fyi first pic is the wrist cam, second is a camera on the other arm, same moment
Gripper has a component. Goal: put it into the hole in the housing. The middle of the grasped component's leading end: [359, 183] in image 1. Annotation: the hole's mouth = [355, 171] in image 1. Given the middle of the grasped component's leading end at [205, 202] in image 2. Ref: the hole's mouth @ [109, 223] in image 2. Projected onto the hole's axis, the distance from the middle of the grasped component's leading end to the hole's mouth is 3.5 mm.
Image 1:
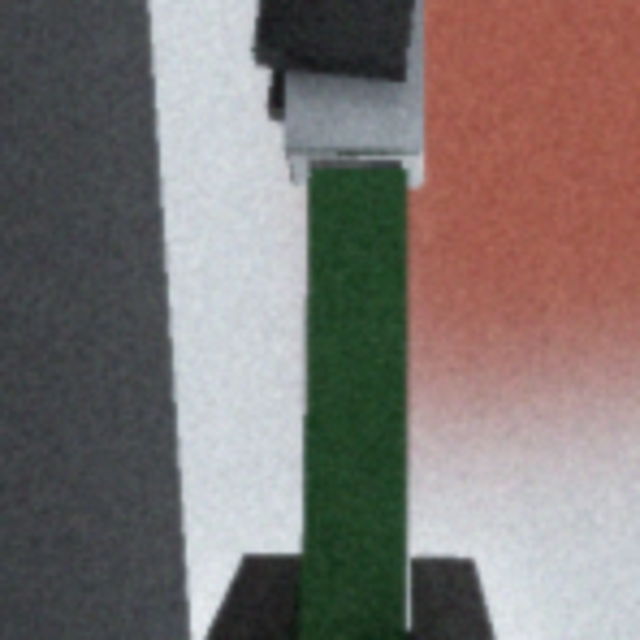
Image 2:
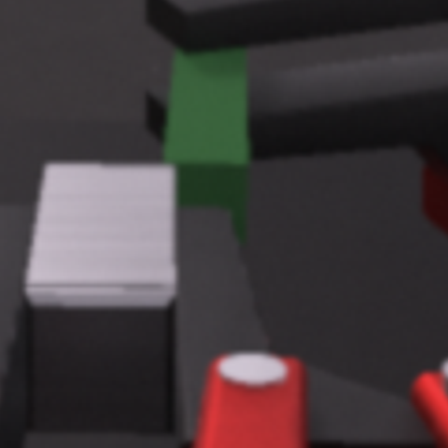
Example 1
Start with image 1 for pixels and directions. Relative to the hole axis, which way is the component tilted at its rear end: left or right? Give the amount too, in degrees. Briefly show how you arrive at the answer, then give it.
Tip at [359, 183]
30 mm back along its center line: [356, 545]
If it were straight, that would be at [354, 546]
The difference has a component of 2.3 px right
At about 12.5 px/mm, that's 2.3 / 12.5 = 0.2 mm
Its rear end leans asin(0.2 / 30) = 0° that way
Final answer: 0°
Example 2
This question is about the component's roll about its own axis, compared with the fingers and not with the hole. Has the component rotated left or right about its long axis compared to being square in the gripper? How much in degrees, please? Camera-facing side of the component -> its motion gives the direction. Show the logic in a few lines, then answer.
Across its tip, its midline runs from [310, 183] to [408, 183]
Square in the fingers, that would run from [310, 183] to [408, 183]
So it's rolled about 0°
Final answer: 0°
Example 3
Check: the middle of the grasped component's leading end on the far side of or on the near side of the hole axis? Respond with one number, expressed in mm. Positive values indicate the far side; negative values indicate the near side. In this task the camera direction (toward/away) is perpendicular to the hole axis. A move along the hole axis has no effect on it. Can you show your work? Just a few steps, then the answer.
Image 1: tip at [359, 183], hole at [355, 171]
Image 2: tip at [205, 202], hole at [109, 223]
Let g be the gap along the axis, d the offset away from image 1's camera, and s the offset to the right in image 1
s ≈ 0.4 mm
In image 1 it looks 1.0 mm out along the axis: 0.97 g + 0.25 d = 1.0
In image 2 it looks 9.3 mm across the axis (right is positive): -0.99 d - 0.1 s = 9.3
Solving: g = 3.5 mm, d = -9.4 mm
Final answer: -9.4
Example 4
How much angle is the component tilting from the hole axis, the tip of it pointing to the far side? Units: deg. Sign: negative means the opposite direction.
3
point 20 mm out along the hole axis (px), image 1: [351, 393]
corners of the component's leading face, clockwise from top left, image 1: [308, 168], [408, 168], [408, 197], [313, 197]
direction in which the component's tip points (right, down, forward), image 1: [0.02, -0.92, 0.38]
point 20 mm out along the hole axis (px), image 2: [115, 144]
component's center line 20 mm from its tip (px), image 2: [208, 126]
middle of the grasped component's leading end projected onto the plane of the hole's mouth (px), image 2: [206, 217]
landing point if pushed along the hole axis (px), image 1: [360, 143]
